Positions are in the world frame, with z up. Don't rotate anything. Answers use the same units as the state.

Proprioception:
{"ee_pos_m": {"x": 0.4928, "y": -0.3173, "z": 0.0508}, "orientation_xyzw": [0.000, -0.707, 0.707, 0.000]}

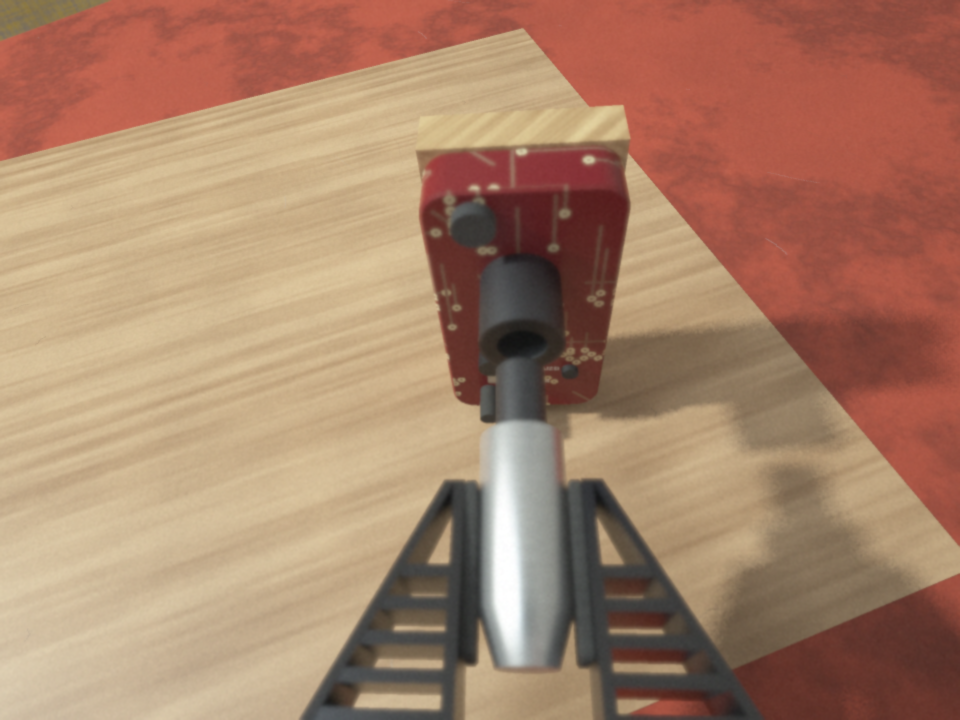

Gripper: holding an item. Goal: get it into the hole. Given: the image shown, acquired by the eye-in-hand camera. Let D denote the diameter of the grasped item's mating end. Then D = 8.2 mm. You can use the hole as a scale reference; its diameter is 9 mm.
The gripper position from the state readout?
{"x": 0.4928, "y": -0.3173, "z": 0.0508}
